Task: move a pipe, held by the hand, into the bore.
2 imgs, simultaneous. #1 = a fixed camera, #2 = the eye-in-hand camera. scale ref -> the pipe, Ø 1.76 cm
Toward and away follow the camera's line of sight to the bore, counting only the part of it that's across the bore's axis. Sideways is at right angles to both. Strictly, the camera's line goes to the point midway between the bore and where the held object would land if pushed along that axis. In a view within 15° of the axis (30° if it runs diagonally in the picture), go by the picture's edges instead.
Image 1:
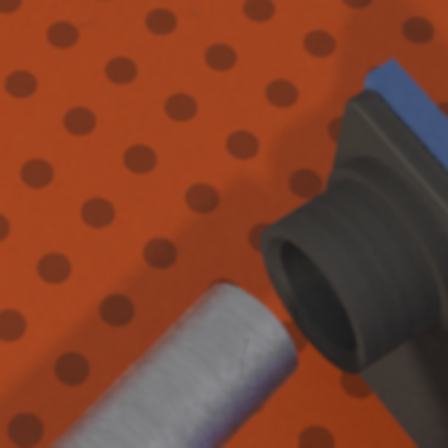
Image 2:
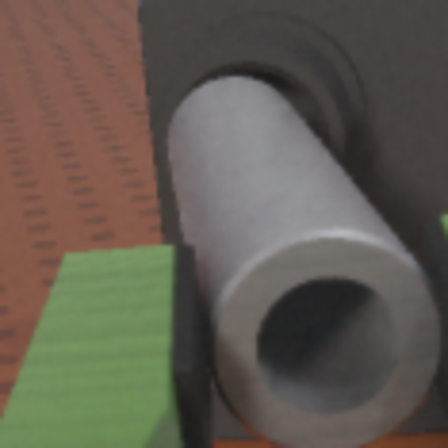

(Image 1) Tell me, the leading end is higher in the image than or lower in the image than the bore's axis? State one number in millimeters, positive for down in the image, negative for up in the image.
-1.0
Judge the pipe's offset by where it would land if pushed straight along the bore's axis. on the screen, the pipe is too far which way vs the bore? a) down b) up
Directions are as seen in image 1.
b
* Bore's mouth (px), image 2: (250,140)
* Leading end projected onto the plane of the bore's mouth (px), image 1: (312,291)
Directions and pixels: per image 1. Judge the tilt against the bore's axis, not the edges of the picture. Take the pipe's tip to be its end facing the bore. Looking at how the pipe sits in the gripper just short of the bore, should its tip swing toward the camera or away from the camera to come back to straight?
Its tip should swing 8° toward the camera.
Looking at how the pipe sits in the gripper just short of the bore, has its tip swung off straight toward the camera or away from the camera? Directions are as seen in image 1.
Its tip has swung 8° away from the camera.
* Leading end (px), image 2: (234,143)
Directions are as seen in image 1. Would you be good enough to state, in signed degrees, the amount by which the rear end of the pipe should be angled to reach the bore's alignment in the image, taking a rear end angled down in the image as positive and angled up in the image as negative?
-11°
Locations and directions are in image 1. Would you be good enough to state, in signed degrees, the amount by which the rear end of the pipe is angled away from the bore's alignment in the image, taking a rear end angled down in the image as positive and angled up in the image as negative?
+11°
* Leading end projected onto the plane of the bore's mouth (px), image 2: (246,122)
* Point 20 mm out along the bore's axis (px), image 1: (207,367)
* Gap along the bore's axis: 11.4 mm
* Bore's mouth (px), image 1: (311,300)
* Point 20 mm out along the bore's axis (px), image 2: (229,181)
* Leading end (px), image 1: (252,329)
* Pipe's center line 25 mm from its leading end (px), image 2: (252,181)
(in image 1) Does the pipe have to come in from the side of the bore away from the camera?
No
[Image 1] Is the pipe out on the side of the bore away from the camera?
No
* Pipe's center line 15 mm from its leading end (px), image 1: (188,394)
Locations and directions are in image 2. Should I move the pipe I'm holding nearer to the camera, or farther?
I should move it farther.
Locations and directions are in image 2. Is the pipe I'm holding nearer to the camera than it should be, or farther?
It's nearer than it should be.
